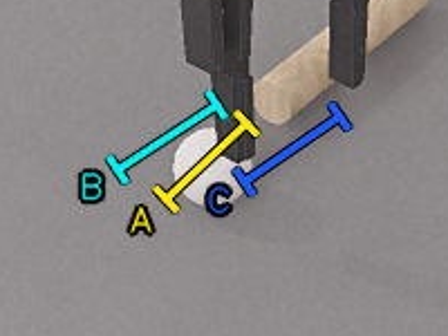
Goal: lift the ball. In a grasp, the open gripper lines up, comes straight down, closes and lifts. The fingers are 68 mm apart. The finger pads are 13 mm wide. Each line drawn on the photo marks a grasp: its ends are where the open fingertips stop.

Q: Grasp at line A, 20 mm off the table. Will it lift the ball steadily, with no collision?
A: Yes.
